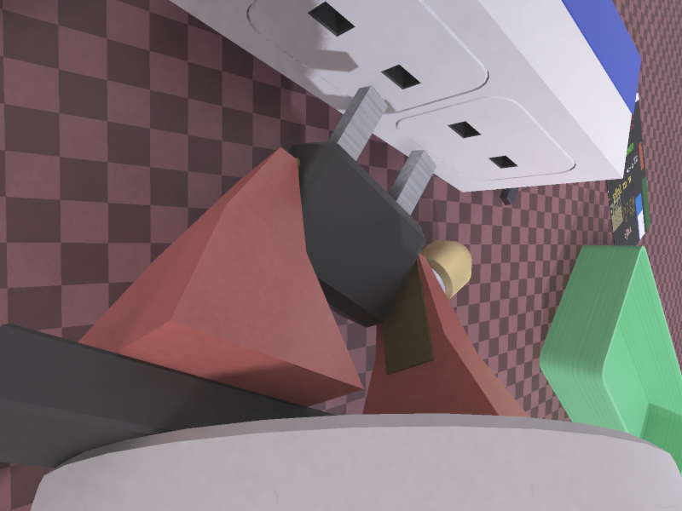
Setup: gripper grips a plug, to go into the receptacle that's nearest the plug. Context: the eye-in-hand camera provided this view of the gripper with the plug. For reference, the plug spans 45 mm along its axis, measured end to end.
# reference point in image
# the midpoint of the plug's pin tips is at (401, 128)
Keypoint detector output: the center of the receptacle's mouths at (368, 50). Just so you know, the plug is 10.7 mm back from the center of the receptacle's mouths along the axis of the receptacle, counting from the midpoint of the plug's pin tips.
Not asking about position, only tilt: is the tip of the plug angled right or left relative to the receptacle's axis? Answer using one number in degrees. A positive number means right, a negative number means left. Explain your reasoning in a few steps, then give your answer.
Tip at (401, 128)
30 mm back along its center line: (341, 235)
If it were straight, that would be at (374, 249)
The difference has a component of 35.9 px left
At about 4.41 px/mm, that's 35.9 / 4.41 = 8.1 mm
Its tail end leans asin(8.1 / 30) = 16° that way, so its tip points right
Final answer: 16

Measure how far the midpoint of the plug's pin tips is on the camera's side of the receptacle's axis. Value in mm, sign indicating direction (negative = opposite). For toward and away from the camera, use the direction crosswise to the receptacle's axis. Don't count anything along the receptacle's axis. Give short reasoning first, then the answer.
Tip at (401, 128), receptacle at (368, 50)
Gap along the axis ≈ 10.7 mm
Pushed straight in, it lands at (410, 87)
Its miss has a component of 26.5 px away from the camera
Scale that way ≈ 2.55 px/mm
Offset = 26.5 / 2.55 = 10.4 mm
Final answer: -10.4

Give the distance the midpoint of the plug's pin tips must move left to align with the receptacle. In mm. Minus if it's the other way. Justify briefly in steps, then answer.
Tip at (401, 128), receptacle at (368, 50)
Gap along the axis ≈ 10.7 mm
Pushed straight in, it lands at (410, 87)
Its miss has a component of 48.9 px right
Scale that way ≈ 4.35 px/mm
Offset = 48.9 / 4.35 = 11.2 mm
Final answer: 11.2

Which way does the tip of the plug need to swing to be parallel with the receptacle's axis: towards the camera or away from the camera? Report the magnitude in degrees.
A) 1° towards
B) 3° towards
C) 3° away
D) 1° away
B

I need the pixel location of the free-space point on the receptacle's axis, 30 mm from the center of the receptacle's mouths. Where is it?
(337, 179)

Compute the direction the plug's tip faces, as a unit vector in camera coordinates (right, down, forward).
[0.48, -0.86, 0.18]
